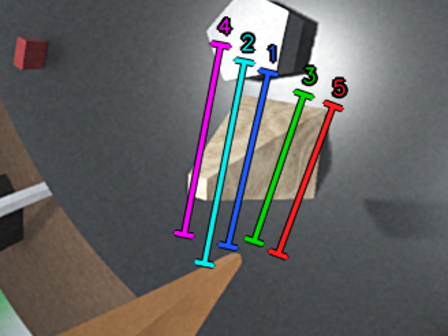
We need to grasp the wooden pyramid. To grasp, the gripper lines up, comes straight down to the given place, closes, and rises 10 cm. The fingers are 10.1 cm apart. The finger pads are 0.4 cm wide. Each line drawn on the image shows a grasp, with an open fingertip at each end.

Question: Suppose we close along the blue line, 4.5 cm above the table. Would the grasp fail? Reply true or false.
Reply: false
